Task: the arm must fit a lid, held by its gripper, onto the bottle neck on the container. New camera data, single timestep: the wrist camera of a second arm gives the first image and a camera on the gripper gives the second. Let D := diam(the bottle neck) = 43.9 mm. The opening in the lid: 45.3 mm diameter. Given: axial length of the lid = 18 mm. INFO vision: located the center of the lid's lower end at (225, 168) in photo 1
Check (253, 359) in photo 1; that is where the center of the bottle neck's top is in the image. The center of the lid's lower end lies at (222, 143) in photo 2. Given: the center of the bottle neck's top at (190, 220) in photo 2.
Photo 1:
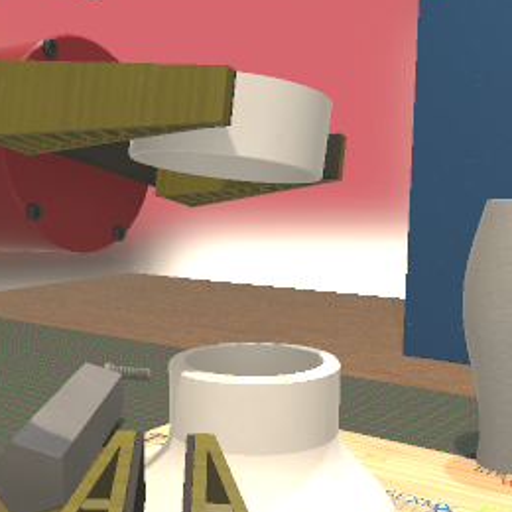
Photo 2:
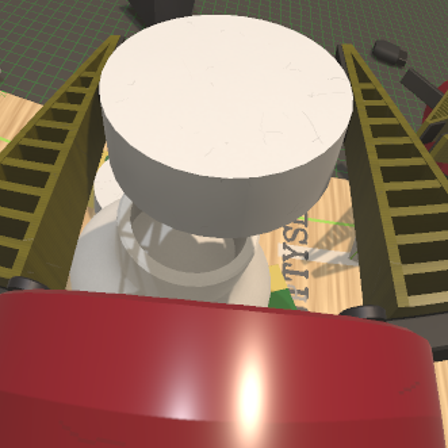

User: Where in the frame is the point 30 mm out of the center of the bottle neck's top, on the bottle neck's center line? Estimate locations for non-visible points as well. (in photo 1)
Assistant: (254, 241)
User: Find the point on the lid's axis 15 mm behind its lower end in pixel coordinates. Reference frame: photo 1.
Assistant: (232, 107)
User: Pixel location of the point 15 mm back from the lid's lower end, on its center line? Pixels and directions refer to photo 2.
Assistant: (226, 90)
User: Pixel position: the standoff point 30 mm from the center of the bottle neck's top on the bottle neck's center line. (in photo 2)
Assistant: (208, 162)
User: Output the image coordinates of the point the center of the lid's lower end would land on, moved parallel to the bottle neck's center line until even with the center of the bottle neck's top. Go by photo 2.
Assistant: (187, 244)
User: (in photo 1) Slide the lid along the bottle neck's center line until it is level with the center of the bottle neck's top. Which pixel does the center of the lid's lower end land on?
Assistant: (226, 355)
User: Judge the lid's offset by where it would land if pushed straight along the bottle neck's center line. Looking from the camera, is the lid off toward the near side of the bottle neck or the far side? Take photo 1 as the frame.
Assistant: Far side
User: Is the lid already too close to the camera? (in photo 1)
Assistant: No
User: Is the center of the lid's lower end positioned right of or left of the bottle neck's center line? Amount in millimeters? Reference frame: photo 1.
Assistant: left, 7 mm
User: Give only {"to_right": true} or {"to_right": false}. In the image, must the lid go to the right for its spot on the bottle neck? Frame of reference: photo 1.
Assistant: {"to_right": true}
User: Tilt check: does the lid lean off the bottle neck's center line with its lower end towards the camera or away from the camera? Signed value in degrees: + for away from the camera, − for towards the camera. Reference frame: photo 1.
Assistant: -6.5
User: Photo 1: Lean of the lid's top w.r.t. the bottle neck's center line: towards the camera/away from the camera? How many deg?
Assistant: away, 6.5°
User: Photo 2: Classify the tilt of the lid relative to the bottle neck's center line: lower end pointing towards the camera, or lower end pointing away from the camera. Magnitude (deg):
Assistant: towards, 0.8°
